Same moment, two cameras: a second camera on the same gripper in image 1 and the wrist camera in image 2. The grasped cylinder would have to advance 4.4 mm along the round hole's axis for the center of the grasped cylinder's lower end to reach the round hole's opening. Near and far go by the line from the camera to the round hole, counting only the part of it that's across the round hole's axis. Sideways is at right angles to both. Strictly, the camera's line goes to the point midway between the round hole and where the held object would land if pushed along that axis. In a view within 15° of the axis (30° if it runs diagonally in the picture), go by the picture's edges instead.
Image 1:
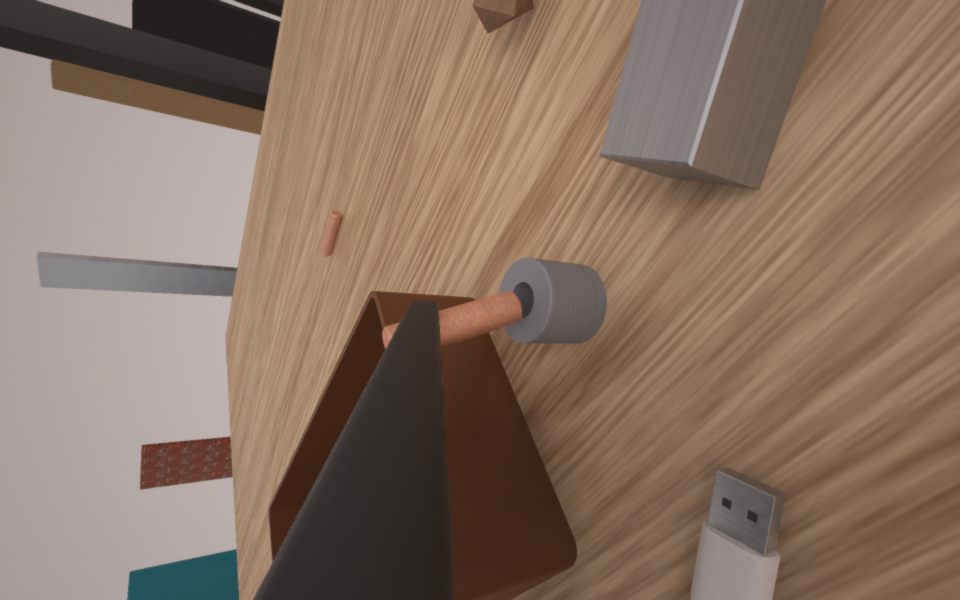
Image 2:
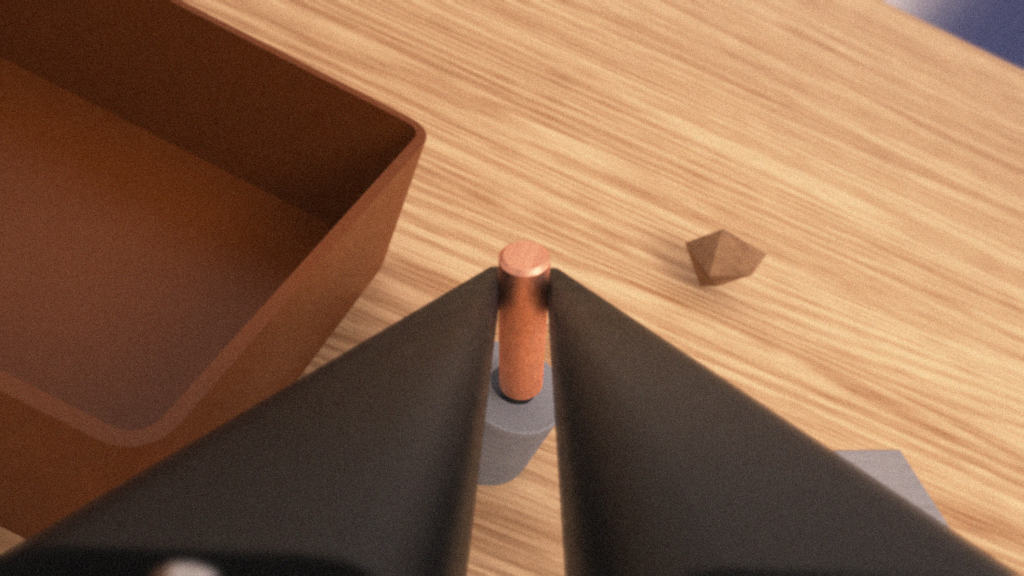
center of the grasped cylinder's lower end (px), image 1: [515, 306]
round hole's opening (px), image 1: [522, 300]
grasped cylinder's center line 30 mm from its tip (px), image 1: [411, 337]
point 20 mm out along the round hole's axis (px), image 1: [461, 296]
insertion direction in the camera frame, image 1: [0.83, 0.05, 0.55]
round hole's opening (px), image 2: [513, 384]
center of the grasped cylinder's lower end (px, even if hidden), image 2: [520, 384]
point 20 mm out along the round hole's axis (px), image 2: [549, 324]
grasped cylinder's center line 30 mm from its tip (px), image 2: [523, 281]
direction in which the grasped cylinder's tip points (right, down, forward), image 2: [-0.01, 0.70, 0.71]
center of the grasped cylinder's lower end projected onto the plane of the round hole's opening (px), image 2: [513, 397]
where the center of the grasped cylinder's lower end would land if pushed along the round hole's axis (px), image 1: [528, 306]
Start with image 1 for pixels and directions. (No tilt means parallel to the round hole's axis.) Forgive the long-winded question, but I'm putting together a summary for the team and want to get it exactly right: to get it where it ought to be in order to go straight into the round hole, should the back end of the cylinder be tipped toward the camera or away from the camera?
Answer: Toward
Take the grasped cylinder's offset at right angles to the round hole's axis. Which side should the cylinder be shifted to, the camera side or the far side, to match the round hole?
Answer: The far side, 2.9 mm.
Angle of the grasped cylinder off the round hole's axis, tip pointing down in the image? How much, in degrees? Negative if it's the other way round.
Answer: -18
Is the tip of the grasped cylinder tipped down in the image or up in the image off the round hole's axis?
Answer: up
